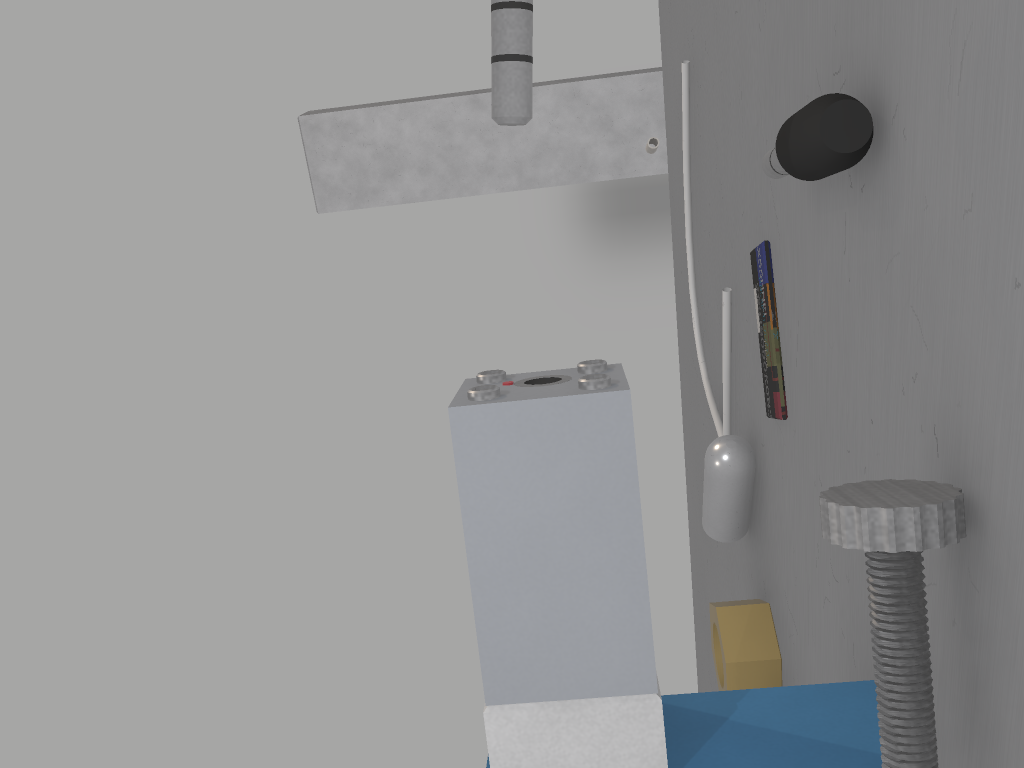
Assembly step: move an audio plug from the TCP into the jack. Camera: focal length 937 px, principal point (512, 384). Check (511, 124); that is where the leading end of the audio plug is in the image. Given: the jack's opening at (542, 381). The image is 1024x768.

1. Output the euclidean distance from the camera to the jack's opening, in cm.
16.6 cm

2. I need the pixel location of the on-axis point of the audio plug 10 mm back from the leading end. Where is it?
(511, 57)

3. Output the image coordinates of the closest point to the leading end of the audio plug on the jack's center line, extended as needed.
(515, 131)

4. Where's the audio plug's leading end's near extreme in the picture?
(511, 123)

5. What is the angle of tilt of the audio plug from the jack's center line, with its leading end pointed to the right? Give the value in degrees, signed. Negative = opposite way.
-6

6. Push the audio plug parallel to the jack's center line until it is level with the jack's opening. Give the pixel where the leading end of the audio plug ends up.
(541, 395)

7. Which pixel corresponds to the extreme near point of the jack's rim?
(543, 384)

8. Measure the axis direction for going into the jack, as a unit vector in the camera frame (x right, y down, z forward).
[0.11, 0.98, 0.17]

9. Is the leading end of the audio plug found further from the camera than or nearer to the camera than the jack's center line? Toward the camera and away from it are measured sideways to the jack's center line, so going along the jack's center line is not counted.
nearer

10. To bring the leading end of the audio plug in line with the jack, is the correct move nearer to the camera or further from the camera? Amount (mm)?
13 mm further

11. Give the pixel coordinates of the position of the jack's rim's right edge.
(561, 379)

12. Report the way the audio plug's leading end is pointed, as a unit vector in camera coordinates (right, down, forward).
[0.00, 0.98, 0.19]

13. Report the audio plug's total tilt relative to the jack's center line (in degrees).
6
